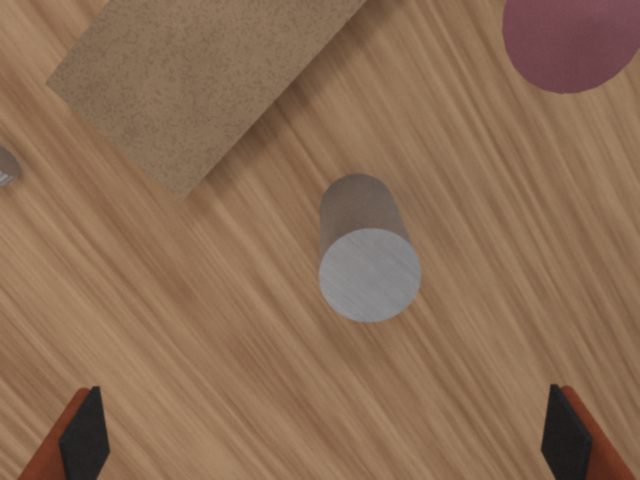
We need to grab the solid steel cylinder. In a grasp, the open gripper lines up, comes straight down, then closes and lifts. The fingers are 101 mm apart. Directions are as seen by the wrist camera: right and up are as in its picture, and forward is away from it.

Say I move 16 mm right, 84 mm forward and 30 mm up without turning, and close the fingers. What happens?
It's held firmly, and lifts cleanly.

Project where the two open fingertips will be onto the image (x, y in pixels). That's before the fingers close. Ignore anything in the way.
[231, 269] and [501, 268]

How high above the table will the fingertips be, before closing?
75 mm
